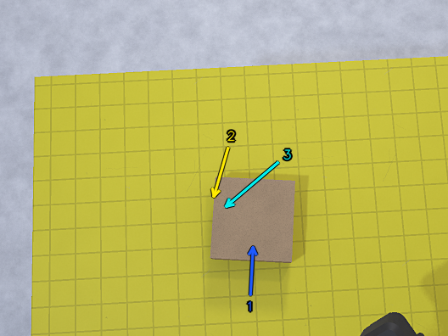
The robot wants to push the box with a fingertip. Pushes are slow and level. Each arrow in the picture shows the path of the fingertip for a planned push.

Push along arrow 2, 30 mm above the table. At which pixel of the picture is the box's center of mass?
[253, 220]

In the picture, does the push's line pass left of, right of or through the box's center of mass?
Left of it

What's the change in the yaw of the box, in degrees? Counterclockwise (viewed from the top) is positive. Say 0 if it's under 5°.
22
